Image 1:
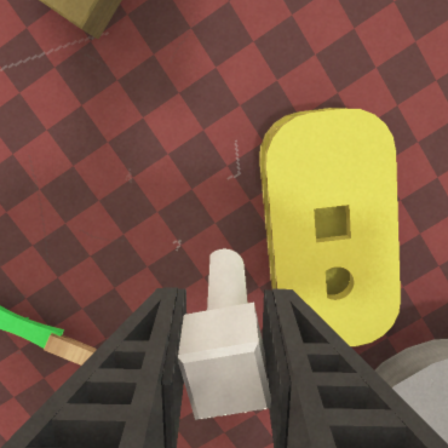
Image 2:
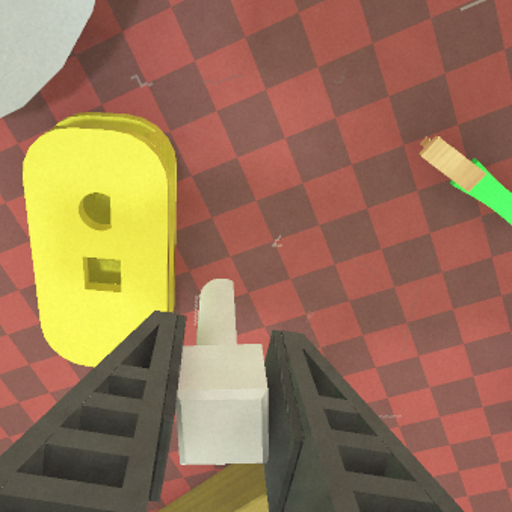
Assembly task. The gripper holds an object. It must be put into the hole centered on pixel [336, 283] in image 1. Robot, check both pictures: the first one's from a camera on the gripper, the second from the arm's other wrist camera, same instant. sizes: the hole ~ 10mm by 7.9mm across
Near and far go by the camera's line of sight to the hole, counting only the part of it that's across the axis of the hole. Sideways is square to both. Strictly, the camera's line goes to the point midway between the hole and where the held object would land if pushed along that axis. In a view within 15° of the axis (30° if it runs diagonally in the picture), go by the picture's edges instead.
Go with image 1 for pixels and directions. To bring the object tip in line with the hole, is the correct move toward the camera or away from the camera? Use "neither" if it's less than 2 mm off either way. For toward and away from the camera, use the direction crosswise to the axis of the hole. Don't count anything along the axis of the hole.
away
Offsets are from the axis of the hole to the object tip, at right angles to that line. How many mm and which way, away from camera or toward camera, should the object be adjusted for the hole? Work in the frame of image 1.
23 mm away from the camera.
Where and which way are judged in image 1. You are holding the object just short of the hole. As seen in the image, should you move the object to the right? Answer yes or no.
Yes
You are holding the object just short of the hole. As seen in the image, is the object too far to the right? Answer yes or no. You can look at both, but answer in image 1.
No
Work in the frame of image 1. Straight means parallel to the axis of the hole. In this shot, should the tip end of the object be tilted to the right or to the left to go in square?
It should be tilted to the left.
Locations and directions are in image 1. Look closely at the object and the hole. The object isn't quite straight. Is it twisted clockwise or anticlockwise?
anticlockwise
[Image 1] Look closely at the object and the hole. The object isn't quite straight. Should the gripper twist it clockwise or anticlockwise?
clockwise
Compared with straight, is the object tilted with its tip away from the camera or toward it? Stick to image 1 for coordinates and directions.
It's tilted with its tip toward the camera.
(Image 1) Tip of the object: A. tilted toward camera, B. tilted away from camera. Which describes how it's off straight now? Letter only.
A
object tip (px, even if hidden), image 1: (224, 265)
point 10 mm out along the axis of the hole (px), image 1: (347, 298)
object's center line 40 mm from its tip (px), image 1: (225, 372)
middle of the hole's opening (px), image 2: (98, 211)
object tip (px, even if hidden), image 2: (221, 296)
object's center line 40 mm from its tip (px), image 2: (222, 417)
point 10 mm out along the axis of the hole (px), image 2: (86, 230)
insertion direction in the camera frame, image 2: [0.09, -0.44, 0.89]
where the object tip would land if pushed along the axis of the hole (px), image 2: (224, 270)
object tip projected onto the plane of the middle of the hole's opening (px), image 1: (222, 251)
